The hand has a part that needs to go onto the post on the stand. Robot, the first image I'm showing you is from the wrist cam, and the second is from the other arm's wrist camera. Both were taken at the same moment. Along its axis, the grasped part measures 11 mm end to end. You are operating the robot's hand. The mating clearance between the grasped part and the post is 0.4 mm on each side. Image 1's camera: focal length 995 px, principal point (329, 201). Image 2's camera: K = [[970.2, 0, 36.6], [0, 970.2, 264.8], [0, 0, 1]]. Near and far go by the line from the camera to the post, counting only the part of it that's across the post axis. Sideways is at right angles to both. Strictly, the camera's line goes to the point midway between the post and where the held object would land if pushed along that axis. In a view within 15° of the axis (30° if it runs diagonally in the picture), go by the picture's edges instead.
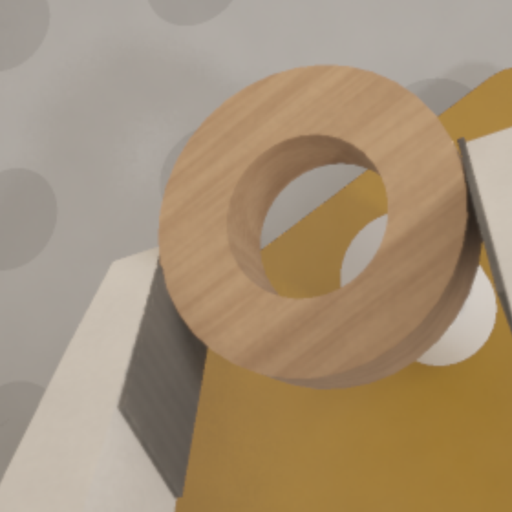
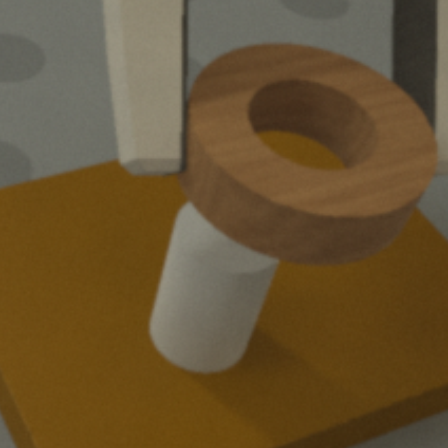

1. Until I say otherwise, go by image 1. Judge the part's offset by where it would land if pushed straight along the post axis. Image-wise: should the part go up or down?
Down
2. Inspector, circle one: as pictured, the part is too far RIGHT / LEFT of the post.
Left
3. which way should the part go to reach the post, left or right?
right
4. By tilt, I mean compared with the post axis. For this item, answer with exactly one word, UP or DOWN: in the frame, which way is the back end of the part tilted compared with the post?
UP
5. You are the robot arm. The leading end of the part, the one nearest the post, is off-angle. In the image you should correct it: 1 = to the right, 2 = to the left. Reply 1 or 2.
2
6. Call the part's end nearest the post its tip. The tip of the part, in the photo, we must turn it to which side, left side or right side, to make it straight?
left
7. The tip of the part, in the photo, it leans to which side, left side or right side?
right
